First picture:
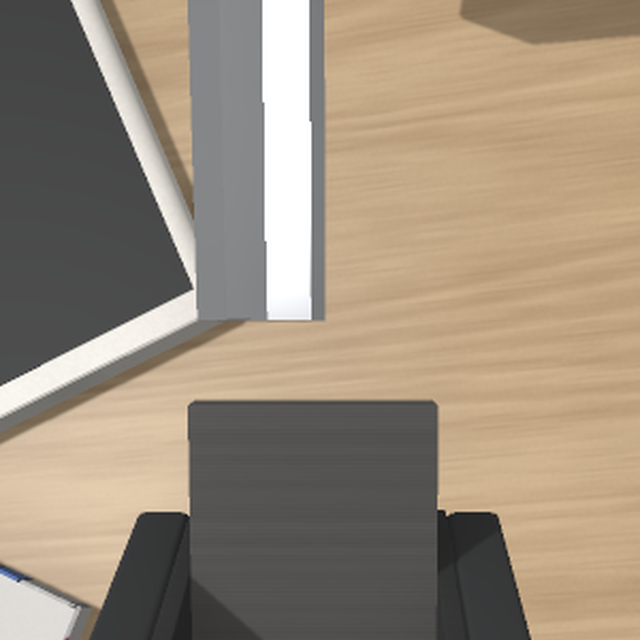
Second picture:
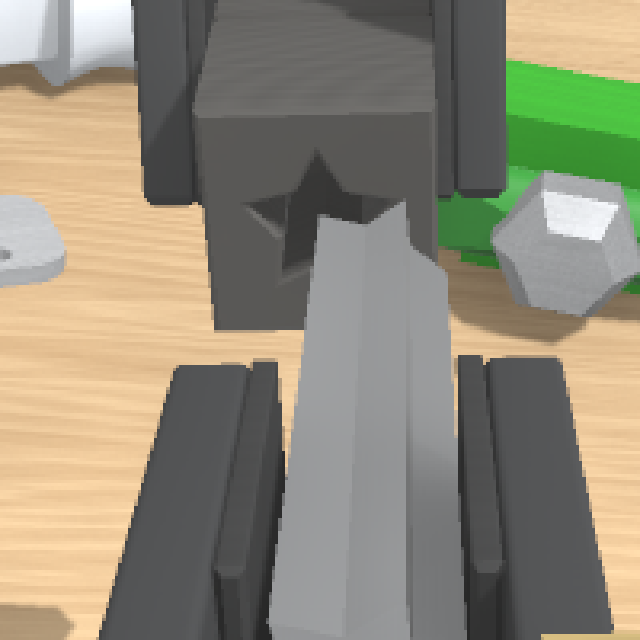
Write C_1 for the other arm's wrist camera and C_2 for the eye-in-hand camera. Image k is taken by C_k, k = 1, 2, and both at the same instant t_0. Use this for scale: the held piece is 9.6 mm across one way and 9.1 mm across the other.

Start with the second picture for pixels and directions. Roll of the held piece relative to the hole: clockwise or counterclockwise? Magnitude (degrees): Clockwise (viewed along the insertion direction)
Clockwise, 27°
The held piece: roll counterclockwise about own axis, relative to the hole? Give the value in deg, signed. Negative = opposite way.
-27
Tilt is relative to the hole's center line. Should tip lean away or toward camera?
toward
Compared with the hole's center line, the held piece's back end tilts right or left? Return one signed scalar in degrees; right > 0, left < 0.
-1
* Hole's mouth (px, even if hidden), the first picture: (317, 408)
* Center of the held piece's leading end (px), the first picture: (263, 320)
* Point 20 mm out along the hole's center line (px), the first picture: (316, 125)
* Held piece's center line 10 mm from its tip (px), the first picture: (261, 174)
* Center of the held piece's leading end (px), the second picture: (374, 263)
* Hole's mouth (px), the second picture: (320, 225)
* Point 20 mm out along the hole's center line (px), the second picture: (310, 368)
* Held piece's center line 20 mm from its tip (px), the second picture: (369, 383)
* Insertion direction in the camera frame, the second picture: [-0.01, -0.60, 0.80]
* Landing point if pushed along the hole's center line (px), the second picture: (374, 222)
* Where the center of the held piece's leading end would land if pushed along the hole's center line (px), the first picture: (264, 408)
